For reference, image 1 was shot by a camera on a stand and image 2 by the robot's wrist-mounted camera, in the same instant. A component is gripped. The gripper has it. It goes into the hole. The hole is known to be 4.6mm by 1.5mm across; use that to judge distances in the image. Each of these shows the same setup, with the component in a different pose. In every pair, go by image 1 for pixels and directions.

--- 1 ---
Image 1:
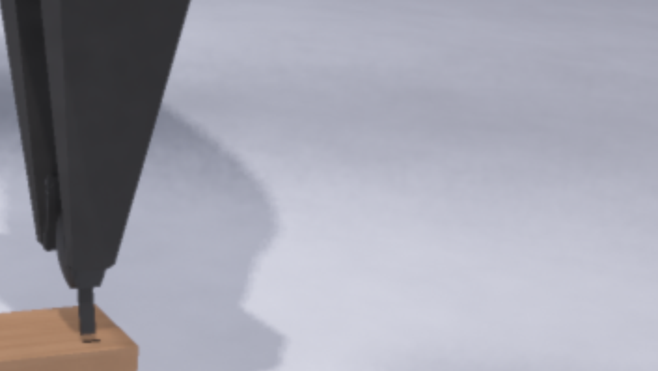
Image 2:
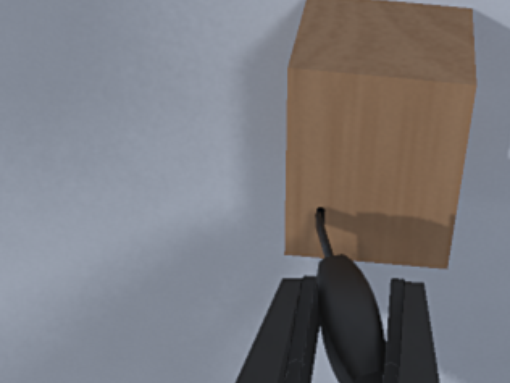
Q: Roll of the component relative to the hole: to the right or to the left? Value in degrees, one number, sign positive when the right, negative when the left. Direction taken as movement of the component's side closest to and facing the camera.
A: 5

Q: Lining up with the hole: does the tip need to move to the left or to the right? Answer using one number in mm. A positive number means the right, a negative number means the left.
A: 0.9

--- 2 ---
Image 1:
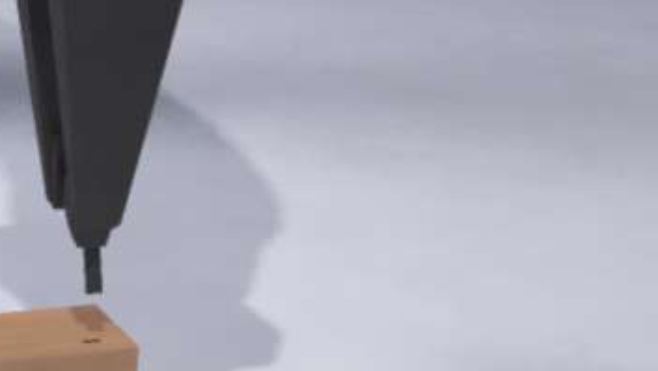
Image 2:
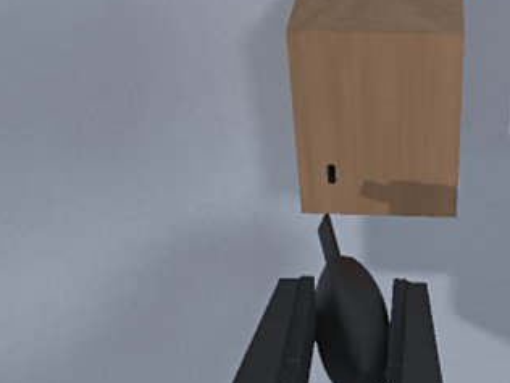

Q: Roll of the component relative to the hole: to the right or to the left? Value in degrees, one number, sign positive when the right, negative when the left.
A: -23

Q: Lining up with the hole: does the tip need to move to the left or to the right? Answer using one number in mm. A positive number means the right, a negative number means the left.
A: 0.0

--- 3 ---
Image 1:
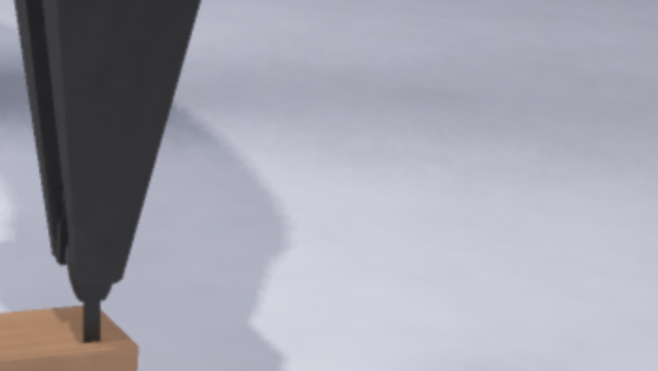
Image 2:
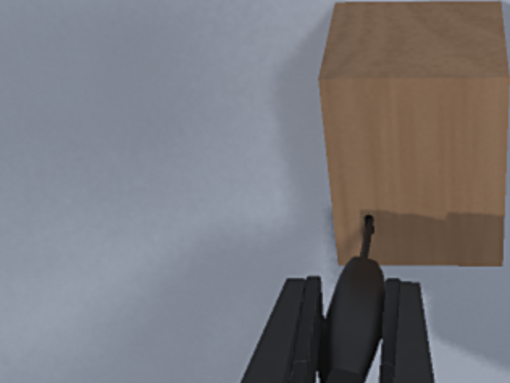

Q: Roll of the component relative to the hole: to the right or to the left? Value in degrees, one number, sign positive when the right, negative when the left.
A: -18

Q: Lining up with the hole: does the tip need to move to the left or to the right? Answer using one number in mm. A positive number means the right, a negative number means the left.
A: 0.0
